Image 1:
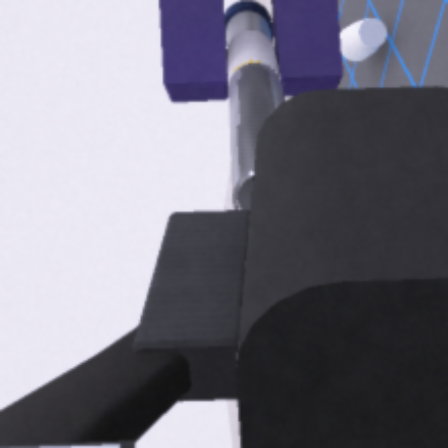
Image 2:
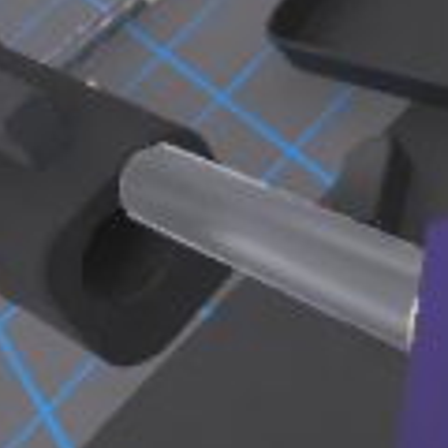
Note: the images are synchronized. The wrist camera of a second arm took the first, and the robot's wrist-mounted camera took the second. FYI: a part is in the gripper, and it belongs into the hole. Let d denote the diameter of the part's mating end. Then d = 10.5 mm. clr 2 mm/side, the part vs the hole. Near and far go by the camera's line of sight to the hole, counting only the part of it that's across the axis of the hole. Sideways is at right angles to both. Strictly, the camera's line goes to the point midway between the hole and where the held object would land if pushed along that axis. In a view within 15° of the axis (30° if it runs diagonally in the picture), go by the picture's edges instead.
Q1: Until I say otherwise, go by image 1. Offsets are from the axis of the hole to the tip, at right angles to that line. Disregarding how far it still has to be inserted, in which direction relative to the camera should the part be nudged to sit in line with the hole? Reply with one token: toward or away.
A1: toward
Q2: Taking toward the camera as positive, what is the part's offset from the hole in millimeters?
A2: -6.0 mm
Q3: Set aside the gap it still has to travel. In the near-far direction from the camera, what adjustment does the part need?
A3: Move it nearer the camera.
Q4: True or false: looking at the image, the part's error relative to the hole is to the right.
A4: False
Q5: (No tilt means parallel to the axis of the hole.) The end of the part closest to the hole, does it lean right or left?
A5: It leans right.
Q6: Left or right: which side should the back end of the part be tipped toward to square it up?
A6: Right
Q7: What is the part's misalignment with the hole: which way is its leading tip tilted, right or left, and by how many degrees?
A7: Right, 4.3 degrees
